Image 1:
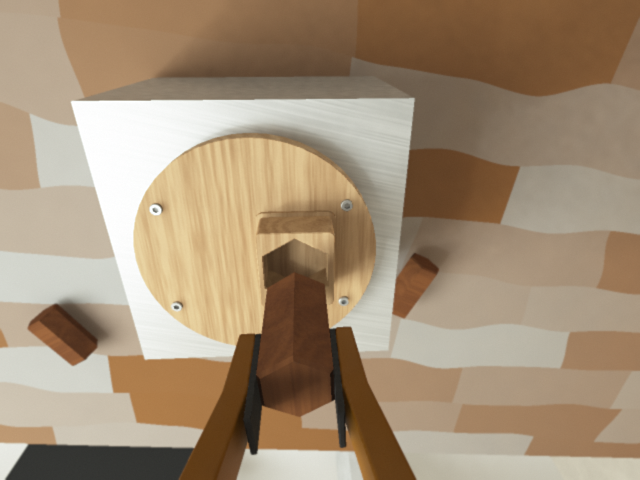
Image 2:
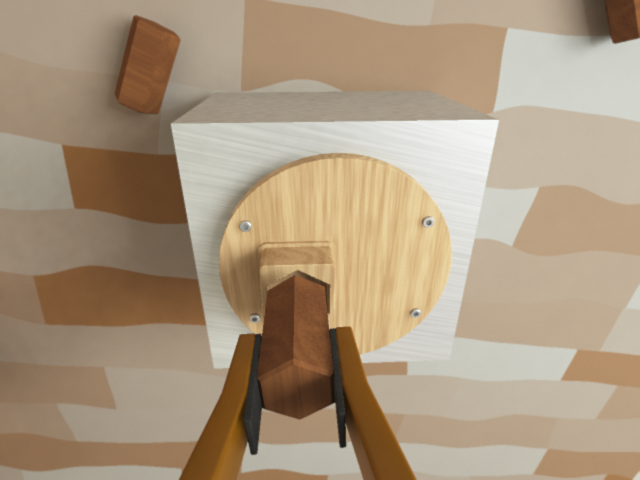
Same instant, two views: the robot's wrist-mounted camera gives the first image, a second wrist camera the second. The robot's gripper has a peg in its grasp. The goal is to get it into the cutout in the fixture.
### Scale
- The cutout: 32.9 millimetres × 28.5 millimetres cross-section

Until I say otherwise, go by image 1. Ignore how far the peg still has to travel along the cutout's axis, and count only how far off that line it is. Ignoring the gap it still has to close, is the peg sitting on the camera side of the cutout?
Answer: No

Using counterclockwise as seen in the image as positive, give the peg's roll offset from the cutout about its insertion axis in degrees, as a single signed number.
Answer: 3

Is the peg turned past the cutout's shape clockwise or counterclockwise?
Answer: counterclockwise
